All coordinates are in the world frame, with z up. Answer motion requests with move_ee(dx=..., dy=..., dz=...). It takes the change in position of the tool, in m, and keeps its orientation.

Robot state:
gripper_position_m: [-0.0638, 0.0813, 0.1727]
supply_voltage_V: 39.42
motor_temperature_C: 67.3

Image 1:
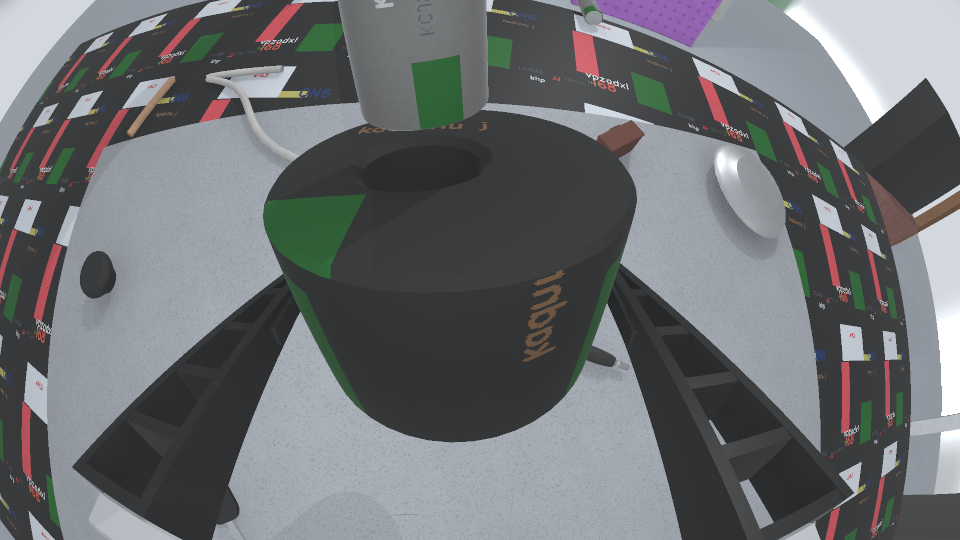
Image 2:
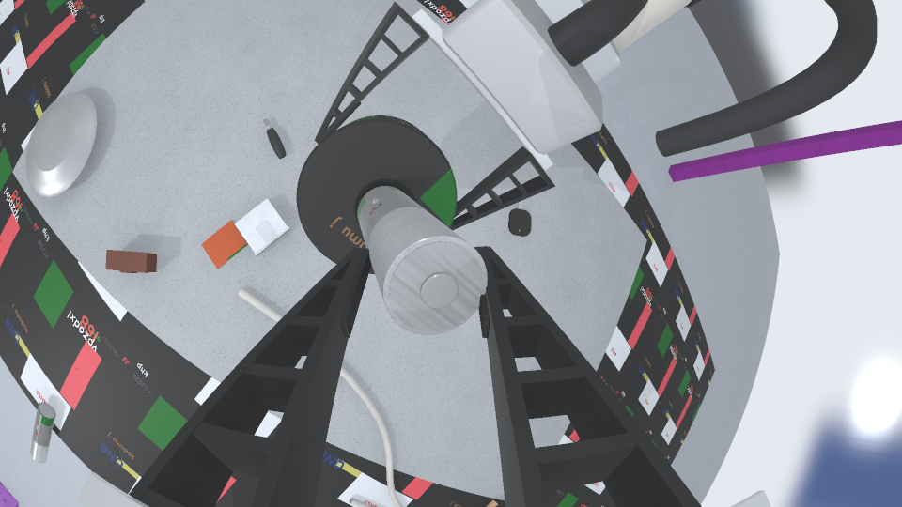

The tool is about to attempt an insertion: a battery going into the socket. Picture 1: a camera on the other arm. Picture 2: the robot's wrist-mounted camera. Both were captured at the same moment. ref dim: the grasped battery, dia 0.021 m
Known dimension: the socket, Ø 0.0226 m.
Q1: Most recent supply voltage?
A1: 39.42 V
